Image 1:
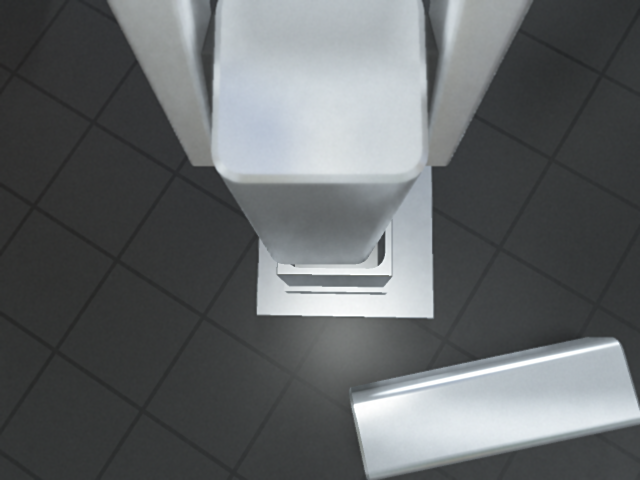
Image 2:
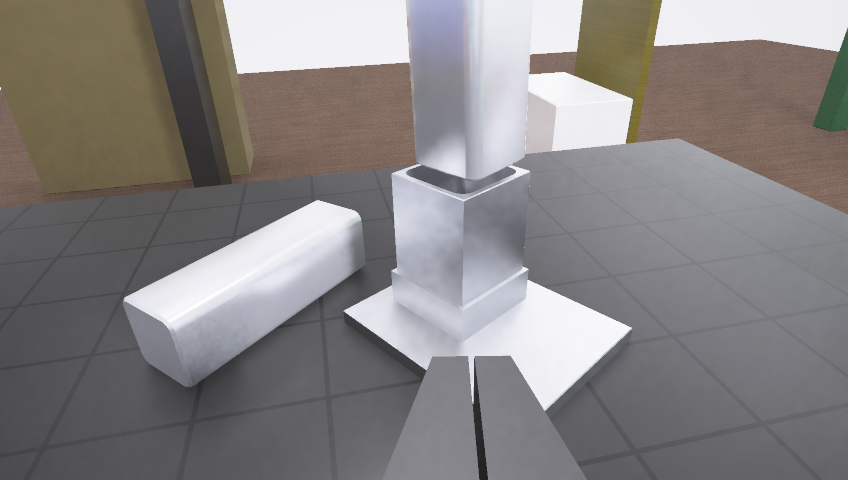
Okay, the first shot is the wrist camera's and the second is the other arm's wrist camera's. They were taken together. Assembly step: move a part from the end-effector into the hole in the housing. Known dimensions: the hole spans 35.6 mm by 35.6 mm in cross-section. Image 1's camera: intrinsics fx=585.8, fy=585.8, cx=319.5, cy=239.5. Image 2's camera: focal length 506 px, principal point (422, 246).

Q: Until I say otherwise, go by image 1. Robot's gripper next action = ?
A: Tilt the part's back end 2° left, pivoting on its tip. Move the part 5.2 mm right and 0.6 mm down in the image. Then push it straight in.
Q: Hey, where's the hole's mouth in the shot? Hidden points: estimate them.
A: (335, 218)
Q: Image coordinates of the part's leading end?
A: (319, 215)
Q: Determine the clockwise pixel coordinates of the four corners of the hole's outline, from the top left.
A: (286, 169), (385, 170), (385, 269), (283, 267)
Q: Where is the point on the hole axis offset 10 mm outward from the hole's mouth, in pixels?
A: (334, 212)
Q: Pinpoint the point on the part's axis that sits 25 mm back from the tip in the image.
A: (319, 198)
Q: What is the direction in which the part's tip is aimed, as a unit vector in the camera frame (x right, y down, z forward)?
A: [0.00, 0.16, 0.99]
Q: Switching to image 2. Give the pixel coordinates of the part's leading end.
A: (470, 160)
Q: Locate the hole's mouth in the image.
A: (460, 171)
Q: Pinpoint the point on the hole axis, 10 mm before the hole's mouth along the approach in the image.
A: (460, 148)
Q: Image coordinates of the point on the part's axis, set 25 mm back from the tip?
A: (469, 100)
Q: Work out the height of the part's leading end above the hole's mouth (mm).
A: 3.7
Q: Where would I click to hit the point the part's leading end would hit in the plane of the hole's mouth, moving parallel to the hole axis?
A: (469, 168)
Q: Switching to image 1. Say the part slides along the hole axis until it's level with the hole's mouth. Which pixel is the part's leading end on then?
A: (320, 217)
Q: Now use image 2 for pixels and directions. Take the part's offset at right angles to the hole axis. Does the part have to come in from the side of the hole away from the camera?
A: Yes
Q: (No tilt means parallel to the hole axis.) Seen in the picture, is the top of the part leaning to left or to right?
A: left
